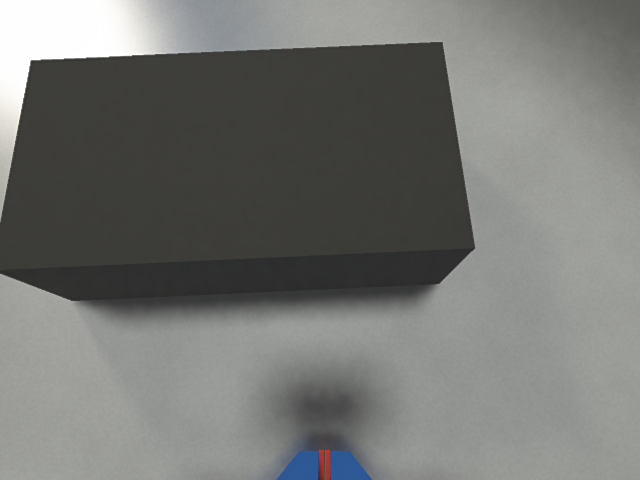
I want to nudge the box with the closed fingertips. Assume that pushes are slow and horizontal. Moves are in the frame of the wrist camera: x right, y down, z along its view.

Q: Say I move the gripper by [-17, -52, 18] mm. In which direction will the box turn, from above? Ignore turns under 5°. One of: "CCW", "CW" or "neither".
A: neither

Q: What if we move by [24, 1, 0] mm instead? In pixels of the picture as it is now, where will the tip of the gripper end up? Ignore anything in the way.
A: [436, 465]
